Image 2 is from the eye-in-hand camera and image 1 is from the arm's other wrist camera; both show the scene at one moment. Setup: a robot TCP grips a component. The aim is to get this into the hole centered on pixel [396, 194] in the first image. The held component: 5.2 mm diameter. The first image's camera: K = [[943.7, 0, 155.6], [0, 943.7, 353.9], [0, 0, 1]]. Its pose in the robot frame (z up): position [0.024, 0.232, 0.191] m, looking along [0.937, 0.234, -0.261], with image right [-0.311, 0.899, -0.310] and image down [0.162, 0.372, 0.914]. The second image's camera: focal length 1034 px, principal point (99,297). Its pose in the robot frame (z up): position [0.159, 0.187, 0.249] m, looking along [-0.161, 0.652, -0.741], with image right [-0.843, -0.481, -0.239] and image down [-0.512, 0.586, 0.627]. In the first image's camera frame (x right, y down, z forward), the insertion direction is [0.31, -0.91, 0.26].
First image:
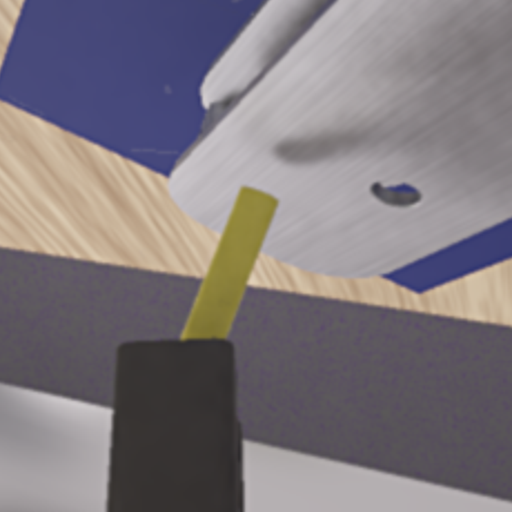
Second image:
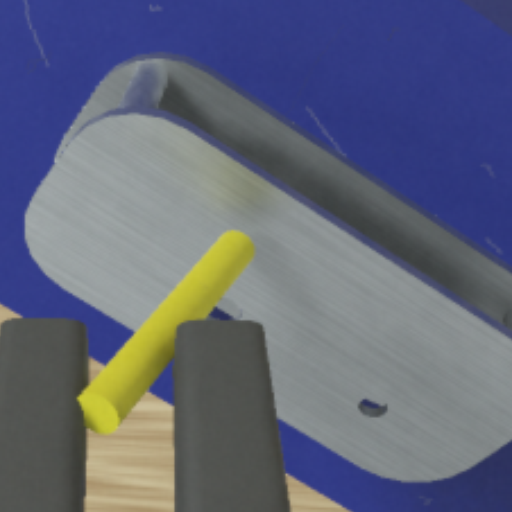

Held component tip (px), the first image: (259,194)
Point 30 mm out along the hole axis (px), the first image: (331,425)
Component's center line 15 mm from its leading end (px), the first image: (215,308)
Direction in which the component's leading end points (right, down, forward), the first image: [0.36, -0.93, -0.01]
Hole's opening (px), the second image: (220,313)
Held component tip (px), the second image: (236,248)
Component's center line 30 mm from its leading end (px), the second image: (136,366)
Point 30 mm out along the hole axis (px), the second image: (183,466)
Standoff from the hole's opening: 4.5 mm
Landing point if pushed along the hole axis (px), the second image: (241,228)
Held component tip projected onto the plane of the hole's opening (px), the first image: (270,162)

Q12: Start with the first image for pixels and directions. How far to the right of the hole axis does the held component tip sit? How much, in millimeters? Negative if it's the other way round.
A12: -15.8

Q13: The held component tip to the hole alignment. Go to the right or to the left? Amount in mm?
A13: Right, 15.8 mm

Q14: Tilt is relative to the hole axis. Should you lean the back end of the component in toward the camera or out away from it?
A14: toward

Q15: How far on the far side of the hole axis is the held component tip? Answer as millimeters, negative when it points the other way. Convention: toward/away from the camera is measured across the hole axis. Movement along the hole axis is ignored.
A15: 0.6

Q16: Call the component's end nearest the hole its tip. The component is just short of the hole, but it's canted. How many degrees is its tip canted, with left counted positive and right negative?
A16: -5°

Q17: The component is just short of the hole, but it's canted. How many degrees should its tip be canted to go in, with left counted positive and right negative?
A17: +5°
